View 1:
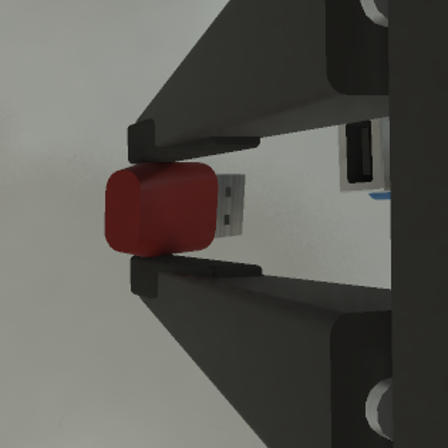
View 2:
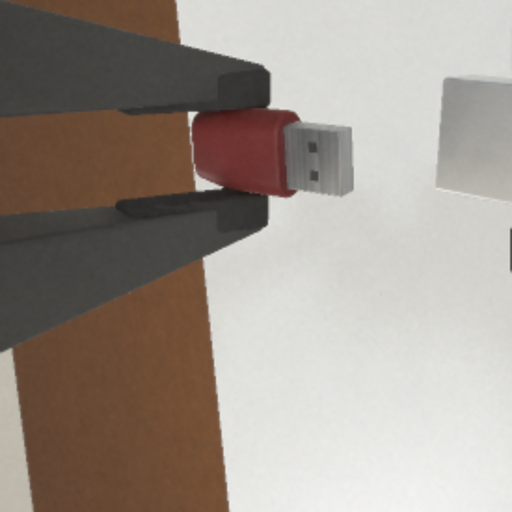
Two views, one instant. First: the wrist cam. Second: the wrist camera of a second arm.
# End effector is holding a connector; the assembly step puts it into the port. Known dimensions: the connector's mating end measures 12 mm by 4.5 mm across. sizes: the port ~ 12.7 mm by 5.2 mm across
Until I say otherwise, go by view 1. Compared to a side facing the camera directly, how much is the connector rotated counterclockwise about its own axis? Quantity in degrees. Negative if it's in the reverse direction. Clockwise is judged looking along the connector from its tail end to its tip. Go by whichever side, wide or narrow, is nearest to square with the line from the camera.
-7
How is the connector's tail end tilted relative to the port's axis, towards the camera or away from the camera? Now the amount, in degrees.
towards, 6 degrees
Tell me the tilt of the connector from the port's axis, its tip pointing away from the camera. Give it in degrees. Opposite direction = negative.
+6
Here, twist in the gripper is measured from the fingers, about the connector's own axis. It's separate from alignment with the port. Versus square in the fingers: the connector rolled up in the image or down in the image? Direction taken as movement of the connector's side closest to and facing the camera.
down
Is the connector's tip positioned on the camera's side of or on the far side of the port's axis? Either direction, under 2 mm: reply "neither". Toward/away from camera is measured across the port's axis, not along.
far side
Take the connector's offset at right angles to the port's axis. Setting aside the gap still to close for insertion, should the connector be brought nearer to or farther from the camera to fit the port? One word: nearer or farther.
nearer
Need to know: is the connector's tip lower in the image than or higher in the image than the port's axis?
lower
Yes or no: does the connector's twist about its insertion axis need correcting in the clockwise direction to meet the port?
No
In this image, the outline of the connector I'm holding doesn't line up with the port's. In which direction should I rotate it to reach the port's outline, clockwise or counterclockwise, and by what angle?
Counterclockwise, 7°.
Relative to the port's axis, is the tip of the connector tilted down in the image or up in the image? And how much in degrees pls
up, 1 degree
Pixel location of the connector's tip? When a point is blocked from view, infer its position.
[234, 204]
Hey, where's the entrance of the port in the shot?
[359, 151]
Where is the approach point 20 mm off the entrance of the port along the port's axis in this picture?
[299, 149]
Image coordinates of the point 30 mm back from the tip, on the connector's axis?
[132, 210]
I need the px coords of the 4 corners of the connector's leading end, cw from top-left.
[225, 173], [246, 174], [242, 235], [222, 233]
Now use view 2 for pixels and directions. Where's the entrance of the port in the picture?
[453, 131]
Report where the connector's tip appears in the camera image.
[347, 162]
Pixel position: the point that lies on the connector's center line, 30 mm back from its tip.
[216, 145]
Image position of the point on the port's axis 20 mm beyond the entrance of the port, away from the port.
[344, 115]
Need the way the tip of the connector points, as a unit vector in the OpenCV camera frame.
[0.84, 0.11, -0.53]
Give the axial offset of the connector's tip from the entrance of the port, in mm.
26.4 mm
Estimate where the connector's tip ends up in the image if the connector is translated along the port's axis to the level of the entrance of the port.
[480, 187]
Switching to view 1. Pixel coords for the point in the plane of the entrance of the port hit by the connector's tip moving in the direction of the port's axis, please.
[314, 202]
